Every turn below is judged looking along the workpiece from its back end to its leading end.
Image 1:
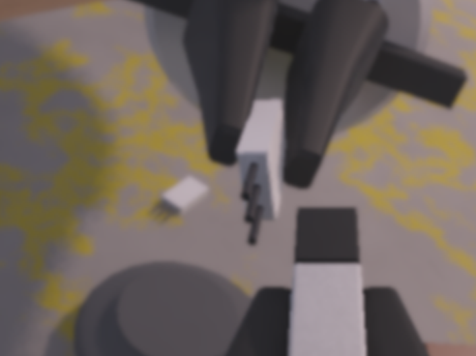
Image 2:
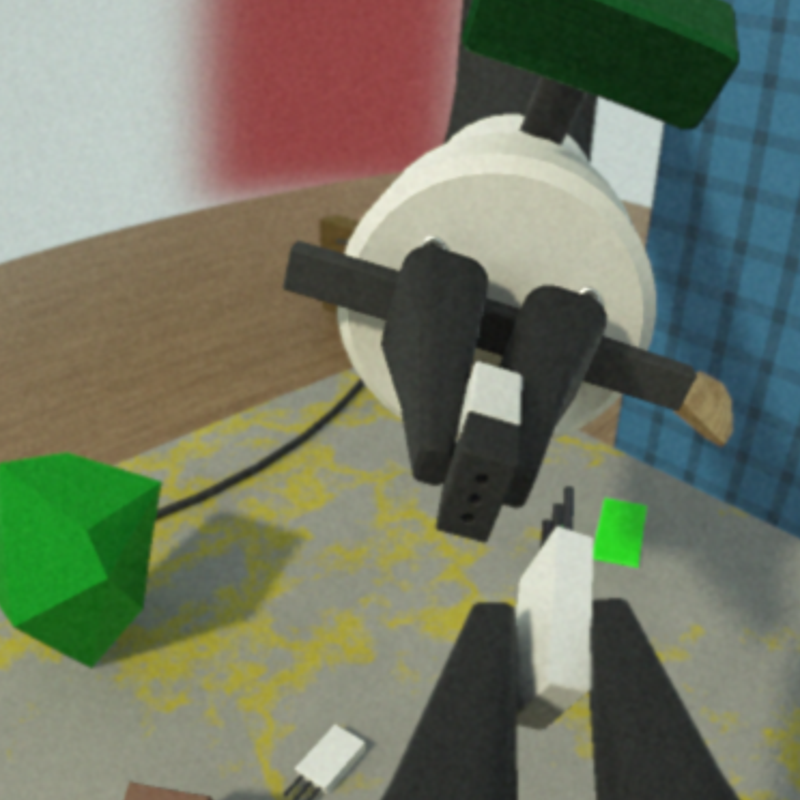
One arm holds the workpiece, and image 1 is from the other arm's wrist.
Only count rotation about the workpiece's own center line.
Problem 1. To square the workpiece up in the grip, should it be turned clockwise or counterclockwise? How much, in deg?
25° counterclockwise

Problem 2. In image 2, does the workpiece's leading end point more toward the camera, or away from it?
Away
